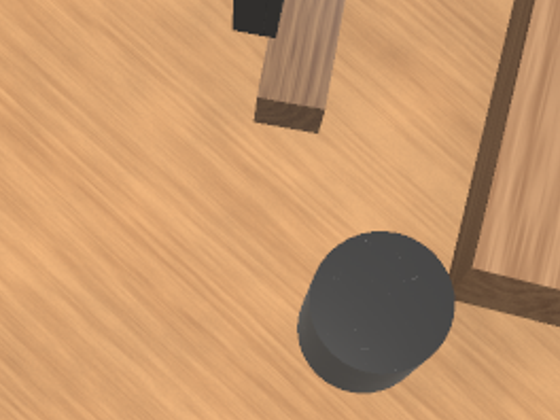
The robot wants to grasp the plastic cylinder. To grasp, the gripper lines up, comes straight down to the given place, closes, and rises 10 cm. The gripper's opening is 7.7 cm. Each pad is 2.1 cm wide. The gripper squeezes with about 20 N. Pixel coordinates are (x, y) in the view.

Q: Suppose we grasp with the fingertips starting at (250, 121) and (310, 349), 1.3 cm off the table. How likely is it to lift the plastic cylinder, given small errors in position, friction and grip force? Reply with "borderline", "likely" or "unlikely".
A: unlikely
